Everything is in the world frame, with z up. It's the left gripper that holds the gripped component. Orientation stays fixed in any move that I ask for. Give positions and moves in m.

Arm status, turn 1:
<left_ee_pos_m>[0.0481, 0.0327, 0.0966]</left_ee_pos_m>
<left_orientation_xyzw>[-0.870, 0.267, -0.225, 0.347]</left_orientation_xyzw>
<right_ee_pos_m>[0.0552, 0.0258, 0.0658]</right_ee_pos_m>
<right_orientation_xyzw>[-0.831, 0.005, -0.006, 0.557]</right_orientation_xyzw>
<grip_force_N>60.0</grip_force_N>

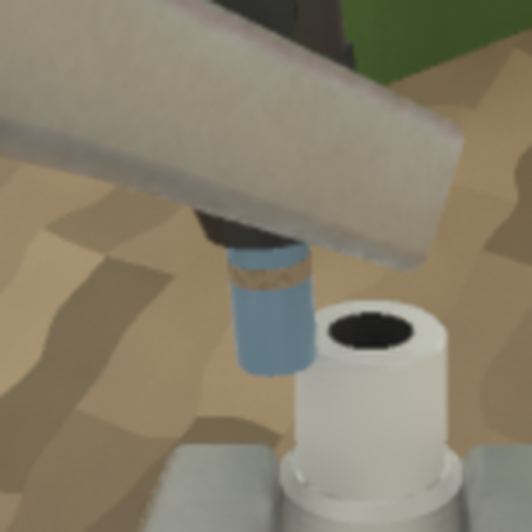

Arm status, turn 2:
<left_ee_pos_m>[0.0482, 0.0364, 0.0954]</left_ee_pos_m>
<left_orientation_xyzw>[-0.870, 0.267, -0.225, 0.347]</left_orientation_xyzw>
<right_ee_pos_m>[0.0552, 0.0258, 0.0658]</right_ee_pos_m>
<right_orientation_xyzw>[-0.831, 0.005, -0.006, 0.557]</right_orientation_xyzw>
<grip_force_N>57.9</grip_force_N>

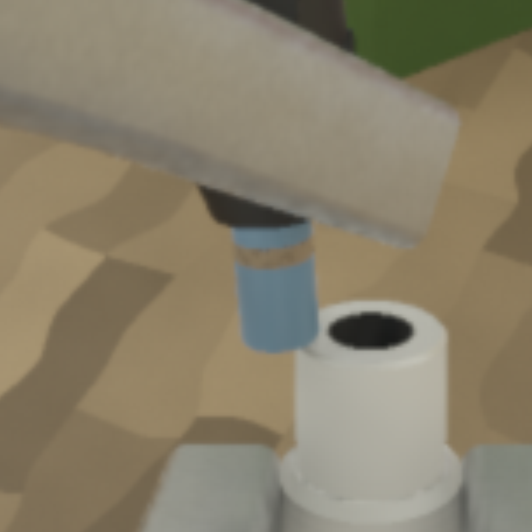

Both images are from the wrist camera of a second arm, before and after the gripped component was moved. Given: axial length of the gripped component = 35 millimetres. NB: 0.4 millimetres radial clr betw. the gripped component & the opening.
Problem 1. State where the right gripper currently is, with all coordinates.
[0.0552, 0.0258, 0.0658]

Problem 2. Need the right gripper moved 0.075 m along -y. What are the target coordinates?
[0.0552, -0.0492, 0.0658]

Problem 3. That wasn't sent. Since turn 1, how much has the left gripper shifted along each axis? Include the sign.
[0.0001, 0.0037, -0.0012]
